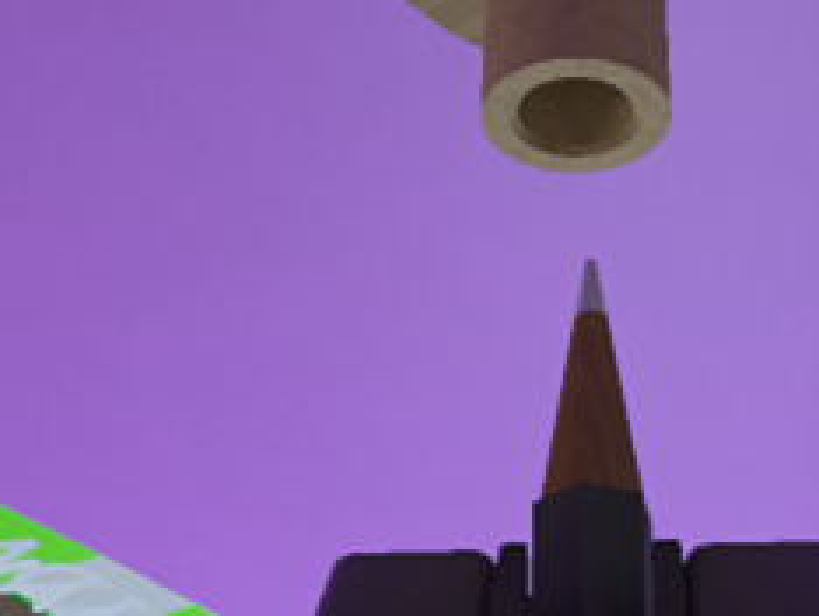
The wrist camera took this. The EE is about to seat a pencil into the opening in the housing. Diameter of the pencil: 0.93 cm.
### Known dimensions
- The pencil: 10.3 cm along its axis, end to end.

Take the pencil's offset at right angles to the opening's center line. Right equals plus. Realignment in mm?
-1.2 mm
